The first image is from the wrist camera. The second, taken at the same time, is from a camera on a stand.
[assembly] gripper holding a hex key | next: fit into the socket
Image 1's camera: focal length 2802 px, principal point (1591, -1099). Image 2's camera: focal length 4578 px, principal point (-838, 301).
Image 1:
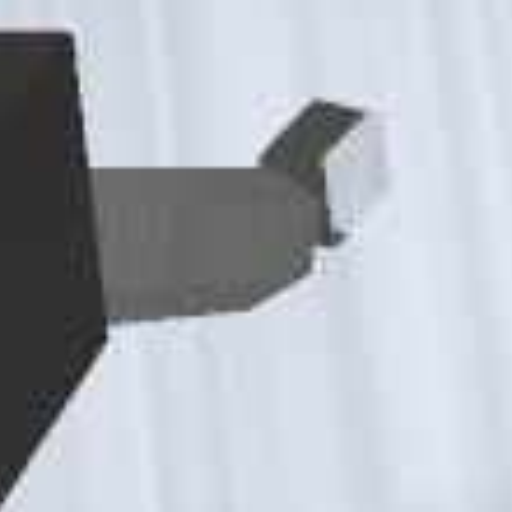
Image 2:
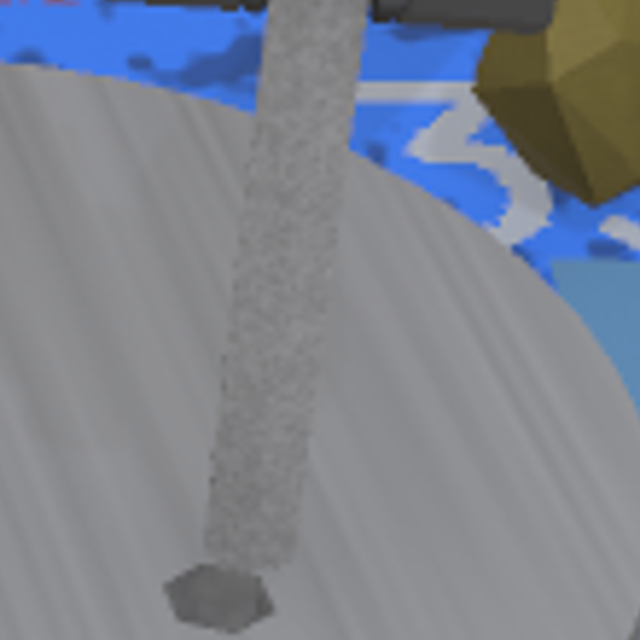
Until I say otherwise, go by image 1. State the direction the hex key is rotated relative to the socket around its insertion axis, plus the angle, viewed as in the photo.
clockwise, 18°
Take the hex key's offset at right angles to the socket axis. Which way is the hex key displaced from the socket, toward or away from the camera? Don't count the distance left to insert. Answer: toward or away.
away
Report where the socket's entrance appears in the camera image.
(324, 173)
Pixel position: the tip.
(264, 237)
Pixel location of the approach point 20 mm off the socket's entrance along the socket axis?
(88, 174)
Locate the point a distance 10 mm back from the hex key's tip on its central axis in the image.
(146, 244)
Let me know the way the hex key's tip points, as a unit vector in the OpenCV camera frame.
[0.03, 0.41, 0.91]
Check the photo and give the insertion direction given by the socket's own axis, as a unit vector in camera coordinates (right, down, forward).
[0.02, 0.41, 0.91]
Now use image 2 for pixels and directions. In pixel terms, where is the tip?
(248, 546)
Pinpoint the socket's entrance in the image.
(218, 598)
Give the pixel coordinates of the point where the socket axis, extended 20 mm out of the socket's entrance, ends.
(253, 297)
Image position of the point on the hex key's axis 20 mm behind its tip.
(287, 243)
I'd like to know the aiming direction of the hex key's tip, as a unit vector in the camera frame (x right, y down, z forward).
[0.04, 0.81, 0.58]
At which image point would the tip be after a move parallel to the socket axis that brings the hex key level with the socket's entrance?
(245, 572)
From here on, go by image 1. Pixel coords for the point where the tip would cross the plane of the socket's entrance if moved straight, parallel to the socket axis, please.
(283, 236)
